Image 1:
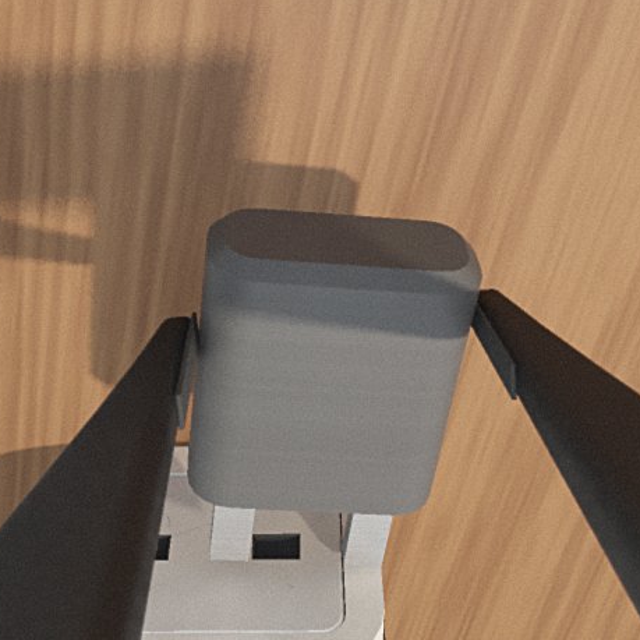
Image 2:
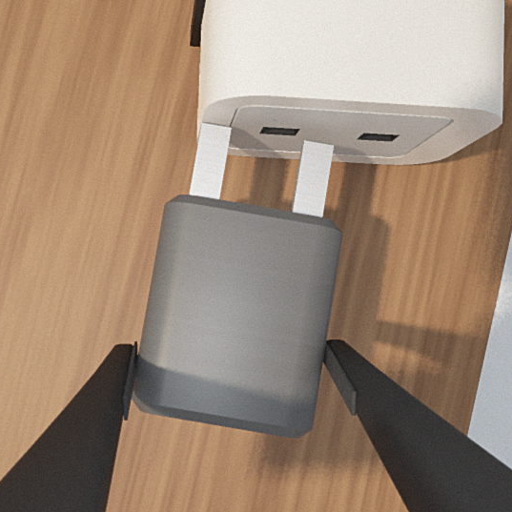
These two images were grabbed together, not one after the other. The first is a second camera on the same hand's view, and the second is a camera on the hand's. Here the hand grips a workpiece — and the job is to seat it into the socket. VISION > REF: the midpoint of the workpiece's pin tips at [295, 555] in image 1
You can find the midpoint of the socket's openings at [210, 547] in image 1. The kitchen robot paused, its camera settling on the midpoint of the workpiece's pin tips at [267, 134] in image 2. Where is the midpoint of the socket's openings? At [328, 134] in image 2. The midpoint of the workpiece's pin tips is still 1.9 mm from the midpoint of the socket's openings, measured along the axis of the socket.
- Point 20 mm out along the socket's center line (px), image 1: [204, 458]
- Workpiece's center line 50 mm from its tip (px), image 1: [335, 309]
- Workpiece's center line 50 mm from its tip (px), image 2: [228, 366]
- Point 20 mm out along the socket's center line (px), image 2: [326, 224]
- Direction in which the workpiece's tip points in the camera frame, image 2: [0.17, -0.98, 0.08]
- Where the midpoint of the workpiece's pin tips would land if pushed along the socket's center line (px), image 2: [267, 125]
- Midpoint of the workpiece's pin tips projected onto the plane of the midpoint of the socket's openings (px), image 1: [295, 563]
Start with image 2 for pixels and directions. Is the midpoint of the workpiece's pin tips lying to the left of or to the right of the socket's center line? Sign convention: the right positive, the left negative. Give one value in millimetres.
-13
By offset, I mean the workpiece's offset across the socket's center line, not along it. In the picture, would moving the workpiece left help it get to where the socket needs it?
No
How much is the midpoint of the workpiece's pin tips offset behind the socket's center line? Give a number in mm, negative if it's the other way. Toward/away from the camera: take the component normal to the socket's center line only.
-6
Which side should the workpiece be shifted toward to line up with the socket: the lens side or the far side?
the far side
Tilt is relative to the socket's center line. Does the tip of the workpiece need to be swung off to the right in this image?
No.
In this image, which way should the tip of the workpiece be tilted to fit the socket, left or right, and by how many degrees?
Left, 7 degrees
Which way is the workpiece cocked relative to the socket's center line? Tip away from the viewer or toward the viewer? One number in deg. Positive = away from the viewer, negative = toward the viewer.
+2
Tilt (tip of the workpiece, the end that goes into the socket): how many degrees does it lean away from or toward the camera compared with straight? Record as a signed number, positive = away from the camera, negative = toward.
2°
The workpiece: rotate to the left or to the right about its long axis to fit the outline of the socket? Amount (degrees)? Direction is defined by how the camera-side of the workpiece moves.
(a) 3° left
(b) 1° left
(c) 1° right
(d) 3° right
d
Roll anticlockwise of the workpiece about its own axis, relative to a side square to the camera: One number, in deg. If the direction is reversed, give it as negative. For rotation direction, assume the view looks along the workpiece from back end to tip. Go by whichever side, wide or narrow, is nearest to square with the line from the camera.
-3
